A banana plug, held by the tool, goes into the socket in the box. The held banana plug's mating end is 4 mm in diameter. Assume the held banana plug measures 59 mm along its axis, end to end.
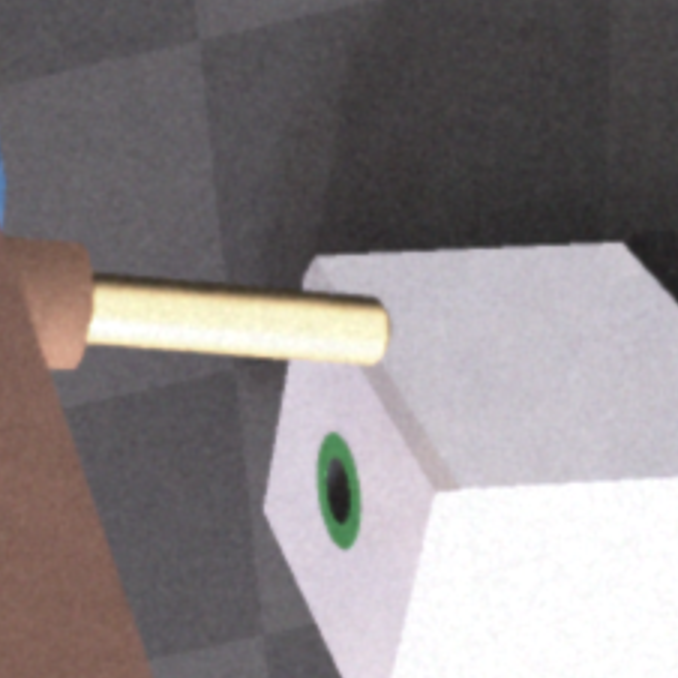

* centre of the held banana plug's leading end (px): (380, 331)
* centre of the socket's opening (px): (338, 490)
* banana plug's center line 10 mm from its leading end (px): (212, 317)
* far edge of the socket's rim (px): (326, 490)
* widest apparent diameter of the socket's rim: 68 px
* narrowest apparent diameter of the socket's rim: 24 px
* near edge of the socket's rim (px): (351, 491)
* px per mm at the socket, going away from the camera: 5.6
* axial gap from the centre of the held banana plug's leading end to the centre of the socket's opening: 3.1 mm
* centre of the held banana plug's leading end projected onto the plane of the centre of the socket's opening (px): (433, 328)
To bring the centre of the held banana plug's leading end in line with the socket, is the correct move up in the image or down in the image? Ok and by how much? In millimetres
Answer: 9.5 mm down
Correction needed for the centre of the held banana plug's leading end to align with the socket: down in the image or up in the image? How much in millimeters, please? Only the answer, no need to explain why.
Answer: 9.5 mm down
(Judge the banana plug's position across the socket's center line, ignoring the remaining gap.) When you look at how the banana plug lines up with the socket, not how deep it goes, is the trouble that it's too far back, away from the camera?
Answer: No
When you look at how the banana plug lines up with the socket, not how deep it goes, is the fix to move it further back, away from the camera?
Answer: Yes
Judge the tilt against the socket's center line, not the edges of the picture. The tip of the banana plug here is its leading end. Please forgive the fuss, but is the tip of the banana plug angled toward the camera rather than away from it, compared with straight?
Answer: No
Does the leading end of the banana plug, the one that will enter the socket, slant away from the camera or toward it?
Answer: away
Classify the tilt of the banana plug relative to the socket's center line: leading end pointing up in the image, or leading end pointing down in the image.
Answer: down
